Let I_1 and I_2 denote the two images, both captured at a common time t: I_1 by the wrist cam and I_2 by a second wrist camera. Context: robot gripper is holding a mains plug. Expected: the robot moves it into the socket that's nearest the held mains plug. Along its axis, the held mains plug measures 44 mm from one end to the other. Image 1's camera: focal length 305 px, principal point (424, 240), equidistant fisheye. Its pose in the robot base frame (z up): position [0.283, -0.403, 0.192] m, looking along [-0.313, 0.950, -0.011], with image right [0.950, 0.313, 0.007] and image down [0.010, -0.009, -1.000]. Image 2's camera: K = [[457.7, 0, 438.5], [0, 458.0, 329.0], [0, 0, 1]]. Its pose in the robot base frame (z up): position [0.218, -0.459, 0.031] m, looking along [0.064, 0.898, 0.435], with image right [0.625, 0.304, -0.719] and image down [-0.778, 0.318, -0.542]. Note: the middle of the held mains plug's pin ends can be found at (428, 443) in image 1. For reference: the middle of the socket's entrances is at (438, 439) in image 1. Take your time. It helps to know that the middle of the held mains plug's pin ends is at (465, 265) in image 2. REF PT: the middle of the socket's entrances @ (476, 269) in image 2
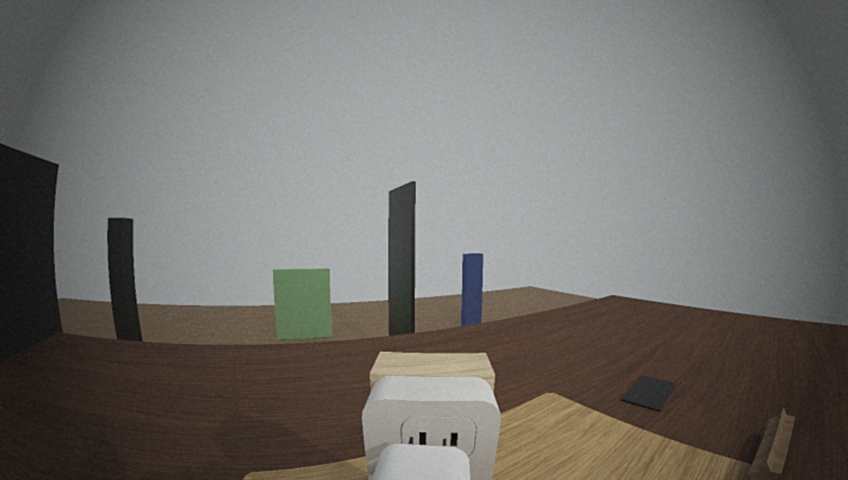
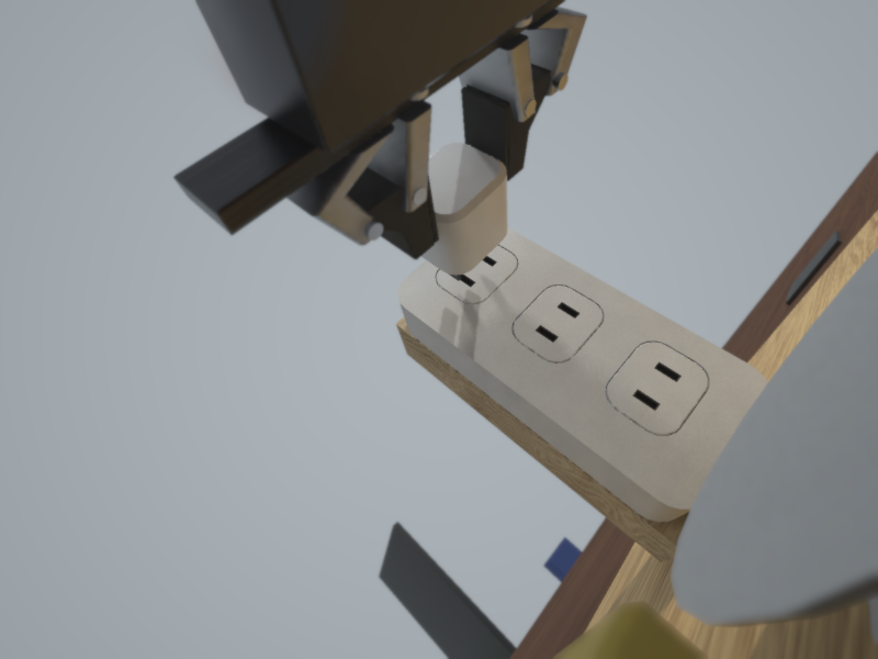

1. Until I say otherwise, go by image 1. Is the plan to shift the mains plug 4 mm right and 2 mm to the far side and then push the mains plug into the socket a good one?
No. Tilt the mains plug's tail end 3° right, pivoting on its tip. Then make that move, and slide it straight in.

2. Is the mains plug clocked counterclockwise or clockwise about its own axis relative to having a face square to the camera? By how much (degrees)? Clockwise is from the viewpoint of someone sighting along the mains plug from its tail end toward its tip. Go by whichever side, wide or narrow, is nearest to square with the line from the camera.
Counterclockwise, 4°
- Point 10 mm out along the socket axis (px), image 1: (438, 454)
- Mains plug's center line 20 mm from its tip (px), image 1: (423, 477)
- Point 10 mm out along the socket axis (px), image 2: (475, 252)
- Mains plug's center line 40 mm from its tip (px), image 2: (452, 186)
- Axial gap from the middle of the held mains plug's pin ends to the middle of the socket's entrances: 5 mm
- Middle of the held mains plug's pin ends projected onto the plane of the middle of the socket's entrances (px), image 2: (466, 273)
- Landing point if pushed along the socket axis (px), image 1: (428, 435)
